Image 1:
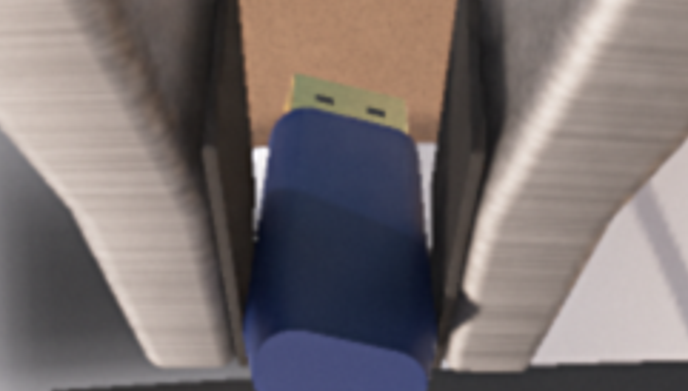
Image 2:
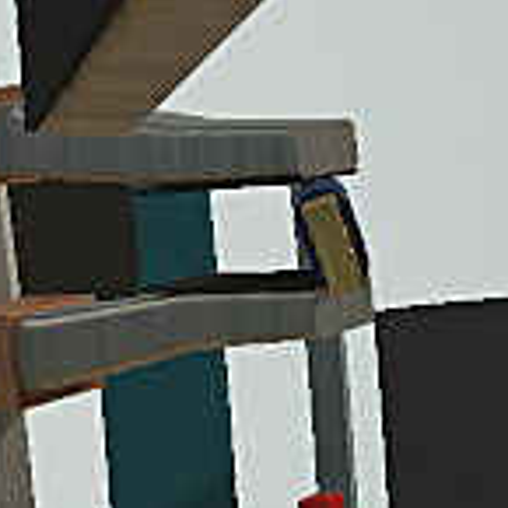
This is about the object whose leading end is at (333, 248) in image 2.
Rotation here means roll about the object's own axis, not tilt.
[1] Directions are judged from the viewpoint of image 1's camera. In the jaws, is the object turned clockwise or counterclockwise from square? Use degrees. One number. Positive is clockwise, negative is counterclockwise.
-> +14

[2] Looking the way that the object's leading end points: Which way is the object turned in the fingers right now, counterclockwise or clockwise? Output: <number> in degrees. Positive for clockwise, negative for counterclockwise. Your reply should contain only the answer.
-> +14

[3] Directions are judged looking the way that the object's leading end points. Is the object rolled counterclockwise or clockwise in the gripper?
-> Clockwise
